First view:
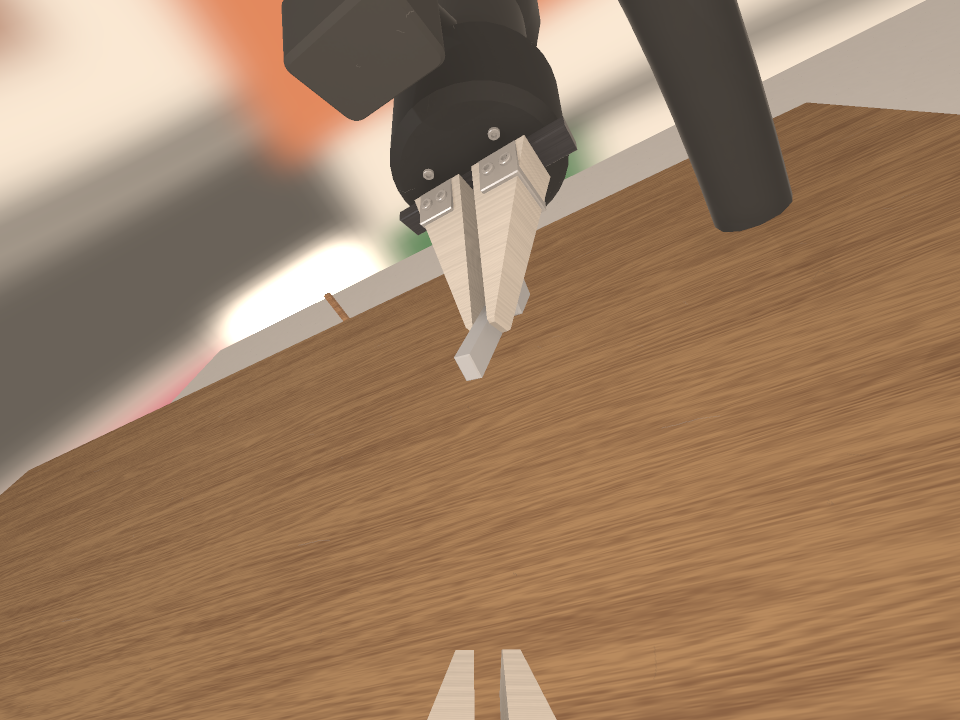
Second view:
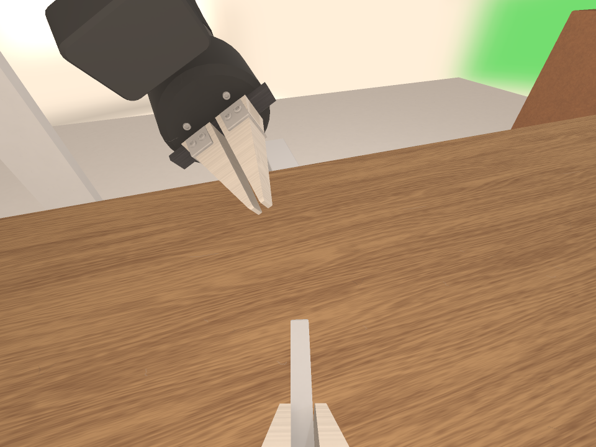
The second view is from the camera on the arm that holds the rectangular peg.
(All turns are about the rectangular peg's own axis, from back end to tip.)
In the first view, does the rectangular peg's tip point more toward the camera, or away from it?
Toward
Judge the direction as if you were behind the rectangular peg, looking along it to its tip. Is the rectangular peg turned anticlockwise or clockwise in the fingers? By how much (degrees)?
Anticlockwise, 4°
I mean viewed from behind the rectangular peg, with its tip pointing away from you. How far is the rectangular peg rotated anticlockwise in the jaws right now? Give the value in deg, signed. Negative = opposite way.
4
